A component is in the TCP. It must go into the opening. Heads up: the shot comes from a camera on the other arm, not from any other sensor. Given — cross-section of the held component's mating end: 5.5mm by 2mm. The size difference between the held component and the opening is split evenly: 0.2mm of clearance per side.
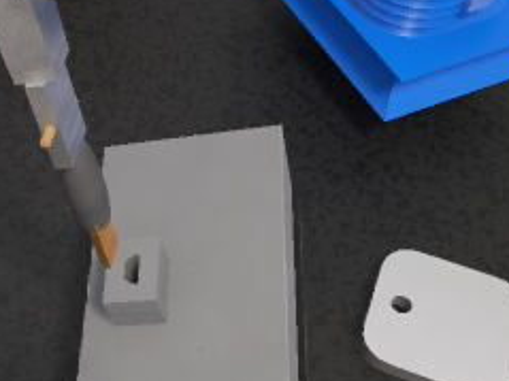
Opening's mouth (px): (131, 269)
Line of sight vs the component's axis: 46.4 degrees
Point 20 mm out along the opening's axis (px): (98, 195)
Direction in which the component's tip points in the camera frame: [0.28, 0.67, 0.68]
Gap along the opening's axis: 11 mm
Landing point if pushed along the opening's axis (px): (127, 294)
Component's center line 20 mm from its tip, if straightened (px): (68, 173)
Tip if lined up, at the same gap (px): (113, 229)

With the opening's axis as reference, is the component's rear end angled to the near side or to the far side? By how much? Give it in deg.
8.5 degrees to the far side

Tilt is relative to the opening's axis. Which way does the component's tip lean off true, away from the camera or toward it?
Toward

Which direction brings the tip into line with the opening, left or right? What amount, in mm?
2 mm right

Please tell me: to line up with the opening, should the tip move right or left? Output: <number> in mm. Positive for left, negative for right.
-2

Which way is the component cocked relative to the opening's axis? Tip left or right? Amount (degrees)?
4.5 degrees left

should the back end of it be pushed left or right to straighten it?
left

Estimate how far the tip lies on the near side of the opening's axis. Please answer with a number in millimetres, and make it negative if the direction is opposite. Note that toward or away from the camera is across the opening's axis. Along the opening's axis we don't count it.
+4

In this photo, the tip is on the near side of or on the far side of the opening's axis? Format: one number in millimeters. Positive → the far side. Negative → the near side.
-4

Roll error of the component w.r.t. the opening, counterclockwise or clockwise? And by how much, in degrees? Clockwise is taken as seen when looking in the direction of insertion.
4.0 degrees clockwise
